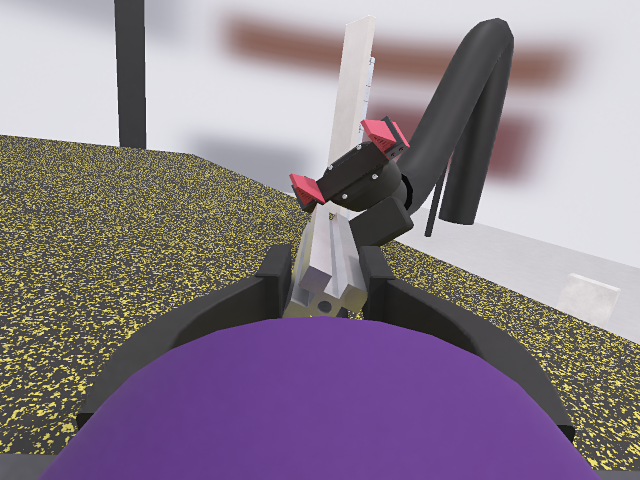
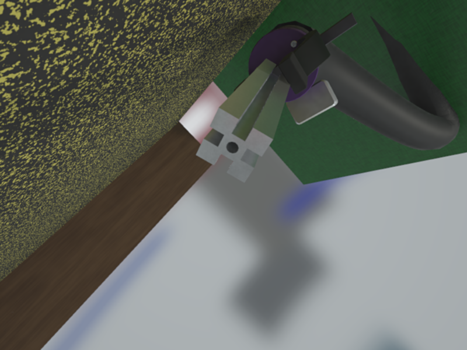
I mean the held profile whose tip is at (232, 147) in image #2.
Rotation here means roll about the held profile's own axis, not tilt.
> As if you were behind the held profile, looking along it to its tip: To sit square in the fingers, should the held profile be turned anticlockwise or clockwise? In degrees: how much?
anticlockwise, 26°

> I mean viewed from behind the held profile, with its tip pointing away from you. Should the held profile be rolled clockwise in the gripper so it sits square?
no

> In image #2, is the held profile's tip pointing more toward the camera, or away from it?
toward
